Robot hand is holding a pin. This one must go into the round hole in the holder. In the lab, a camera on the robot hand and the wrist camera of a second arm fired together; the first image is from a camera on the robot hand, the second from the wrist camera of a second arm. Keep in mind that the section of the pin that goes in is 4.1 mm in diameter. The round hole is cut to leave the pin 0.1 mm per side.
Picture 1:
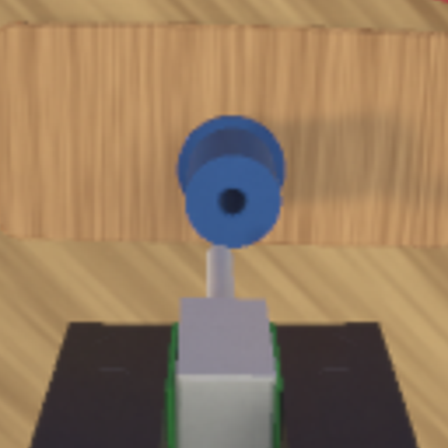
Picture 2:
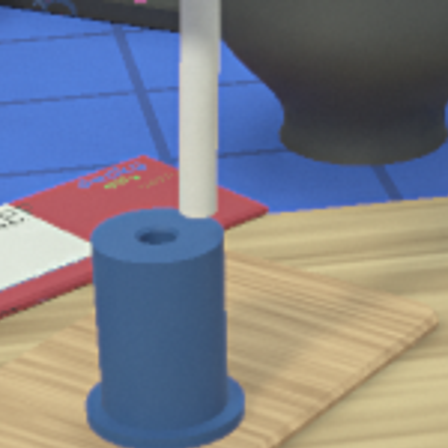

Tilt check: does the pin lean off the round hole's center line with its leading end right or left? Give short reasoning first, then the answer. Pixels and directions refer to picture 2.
Leading end at [197, 210]
20 mm back along its center line: [199, 28]
If it were straight, that would be at [191, 27]
The difference has a component of 8.6 px right
At about 9.59 px/mm, that's 8.6 / 9.59 = 0.9 mm
Its back end leans asin(0.9 / 20) = 3° that way, so its leading end points left
Answer: Left
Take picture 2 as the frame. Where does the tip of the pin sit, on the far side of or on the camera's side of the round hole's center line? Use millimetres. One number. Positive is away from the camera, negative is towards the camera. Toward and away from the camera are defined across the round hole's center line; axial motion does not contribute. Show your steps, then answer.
Picture 2: leading end at [197, 210], round hole at [157, 234]
Picture 1: leading end at [219, 257], round hole at [232, 202]
Let g be the gap along the axis, d the offset away from picture 2's camera, and s the offset to the right in picture 2
s ≈ 4.7 mm
In picture 2 it looks 2.4 mm out along the axis: 0.92 g + 0.4 d = 2.4
In picture 1 it looks -2.6 mm across the axis (right is positive): 0.84 d + 0.55 s = -2.6
Solving: g = 5.3 mm, d = -6.2 mm
Answer: -6.2
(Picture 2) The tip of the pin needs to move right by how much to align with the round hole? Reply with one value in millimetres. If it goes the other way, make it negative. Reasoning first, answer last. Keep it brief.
Leading end at [197, 210], round hole at [157, 234]
Gap along the axis ≈ 5.4 mm
Pushed straight in, it lands at [199, 255]
Its miss has a component of 41.0 px right
Scale that way ≈ 8.79 px/mm
Offset = 41.0 / 8.79 = 4.7 mm
Answer: -4.7
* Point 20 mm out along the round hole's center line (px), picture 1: [234, 241]
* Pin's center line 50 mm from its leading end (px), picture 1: [225, 417]
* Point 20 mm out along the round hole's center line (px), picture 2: [148, 60]
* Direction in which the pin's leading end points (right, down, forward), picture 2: [-0.01, 0.78, 0.63]
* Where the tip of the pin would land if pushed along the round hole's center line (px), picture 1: [219, 246]
